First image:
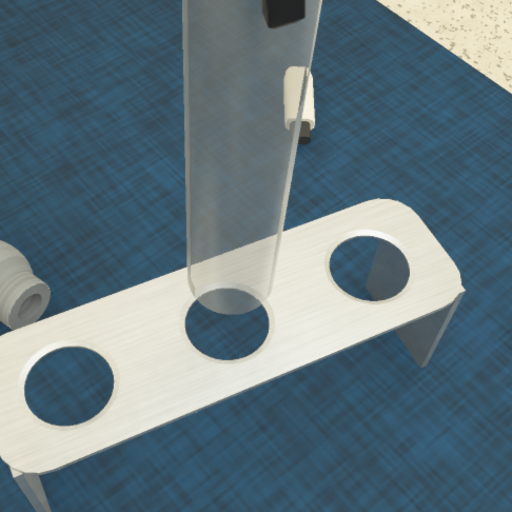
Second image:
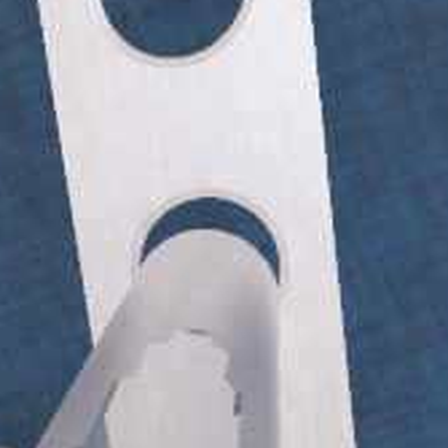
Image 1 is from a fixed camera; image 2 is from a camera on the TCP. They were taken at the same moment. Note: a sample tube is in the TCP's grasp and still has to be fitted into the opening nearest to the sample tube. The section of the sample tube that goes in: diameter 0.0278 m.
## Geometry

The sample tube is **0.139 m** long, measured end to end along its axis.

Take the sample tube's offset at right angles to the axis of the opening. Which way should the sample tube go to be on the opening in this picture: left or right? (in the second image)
left
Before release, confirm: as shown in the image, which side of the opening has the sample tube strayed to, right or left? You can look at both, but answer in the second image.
Right
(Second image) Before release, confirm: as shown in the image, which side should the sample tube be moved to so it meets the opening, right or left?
Left
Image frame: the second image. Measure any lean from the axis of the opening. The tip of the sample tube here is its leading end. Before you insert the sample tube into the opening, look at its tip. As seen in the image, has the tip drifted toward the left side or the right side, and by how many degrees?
The left side, 3 degrees
